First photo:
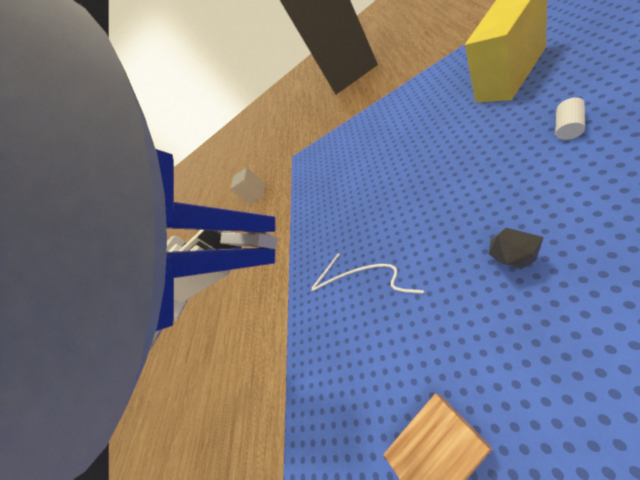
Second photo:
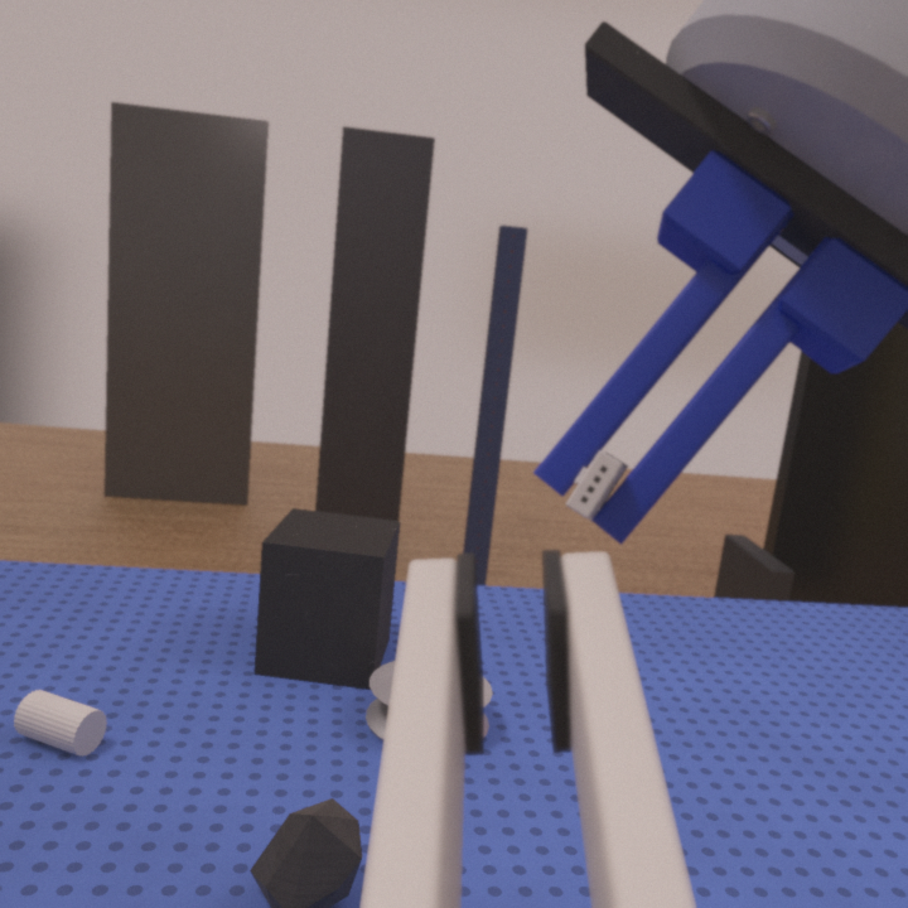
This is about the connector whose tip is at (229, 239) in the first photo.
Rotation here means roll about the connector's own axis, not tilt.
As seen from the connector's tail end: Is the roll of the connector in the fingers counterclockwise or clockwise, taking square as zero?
clockwise
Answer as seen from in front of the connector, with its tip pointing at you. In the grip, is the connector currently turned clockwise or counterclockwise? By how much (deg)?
counterclockwise, 7 deg
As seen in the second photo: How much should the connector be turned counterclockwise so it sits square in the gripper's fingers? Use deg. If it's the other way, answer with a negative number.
-7
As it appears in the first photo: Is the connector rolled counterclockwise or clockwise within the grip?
clockwise
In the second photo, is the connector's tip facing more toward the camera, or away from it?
toward
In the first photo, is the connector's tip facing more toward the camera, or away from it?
away
